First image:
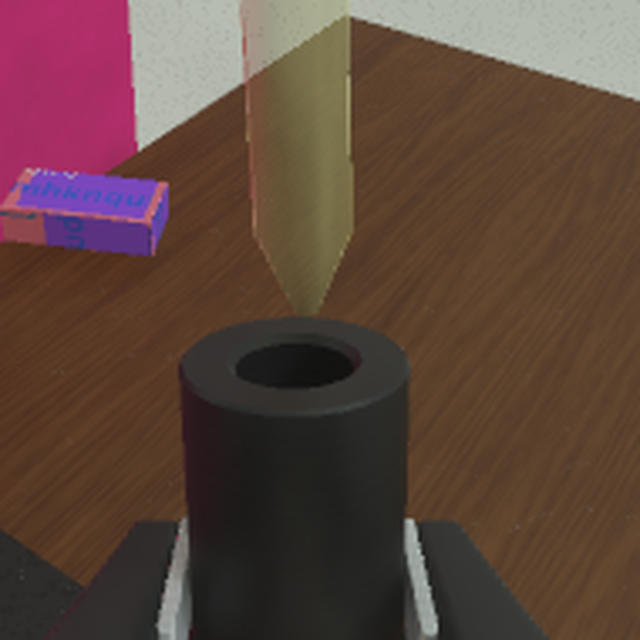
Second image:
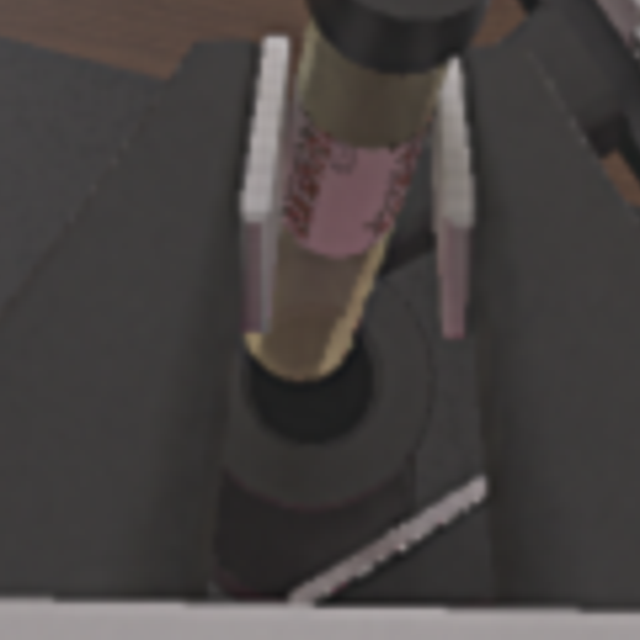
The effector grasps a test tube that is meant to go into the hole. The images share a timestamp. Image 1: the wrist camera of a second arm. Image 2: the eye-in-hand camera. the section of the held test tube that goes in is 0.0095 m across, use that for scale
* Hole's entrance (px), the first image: x=294, y=359
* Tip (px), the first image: x=306, y=310
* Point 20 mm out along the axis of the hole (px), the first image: x=291, y=161
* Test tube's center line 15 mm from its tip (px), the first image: x=300, y=166
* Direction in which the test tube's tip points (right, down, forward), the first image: [0.04, 0.92, 0.39]
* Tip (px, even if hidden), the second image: x=289, y=356
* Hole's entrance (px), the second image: x=312, y=374
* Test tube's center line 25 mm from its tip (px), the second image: x=320, y=250
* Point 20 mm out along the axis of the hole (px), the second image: x=323, y=296
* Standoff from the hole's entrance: 4.3 mm
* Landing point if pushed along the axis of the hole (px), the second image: x=287, y=372
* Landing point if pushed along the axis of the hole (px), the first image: x=306, y=350

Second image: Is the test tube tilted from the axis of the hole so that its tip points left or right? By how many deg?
Left, 4 degrees

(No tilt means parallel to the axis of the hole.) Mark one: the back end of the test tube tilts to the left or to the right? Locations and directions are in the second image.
right

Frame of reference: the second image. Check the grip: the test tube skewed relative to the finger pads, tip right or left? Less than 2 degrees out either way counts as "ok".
Left

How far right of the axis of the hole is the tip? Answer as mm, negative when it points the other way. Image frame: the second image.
-2.3

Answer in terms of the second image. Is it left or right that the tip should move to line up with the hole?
Right

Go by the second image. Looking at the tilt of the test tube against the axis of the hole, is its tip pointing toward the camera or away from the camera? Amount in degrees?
Toward, 1 degree
